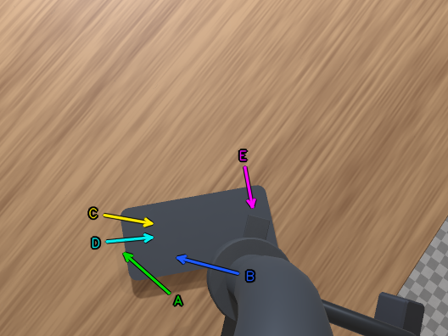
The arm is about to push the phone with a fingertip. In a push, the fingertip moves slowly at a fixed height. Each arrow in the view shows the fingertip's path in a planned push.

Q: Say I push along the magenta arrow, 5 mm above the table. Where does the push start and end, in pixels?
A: From (244, 167) to (252, 206)

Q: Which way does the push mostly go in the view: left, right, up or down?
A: down

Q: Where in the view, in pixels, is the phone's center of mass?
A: (198, 231)

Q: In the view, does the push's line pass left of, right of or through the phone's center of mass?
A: Right of it

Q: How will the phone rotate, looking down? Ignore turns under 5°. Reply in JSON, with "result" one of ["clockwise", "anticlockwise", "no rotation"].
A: {"result": "clockwise"}
